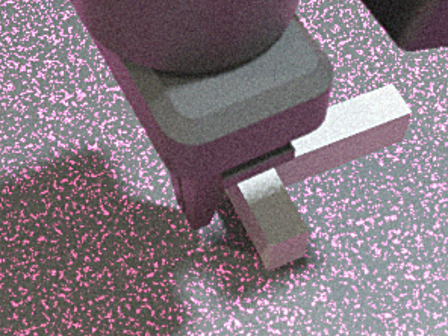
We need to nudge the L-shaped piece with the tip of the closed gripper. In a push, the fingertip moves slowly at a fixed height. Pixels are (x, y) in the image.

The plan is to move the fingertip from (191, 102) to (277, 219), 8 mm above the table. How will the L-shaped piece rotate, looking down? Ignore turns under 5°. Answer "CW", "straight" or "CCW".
CCW
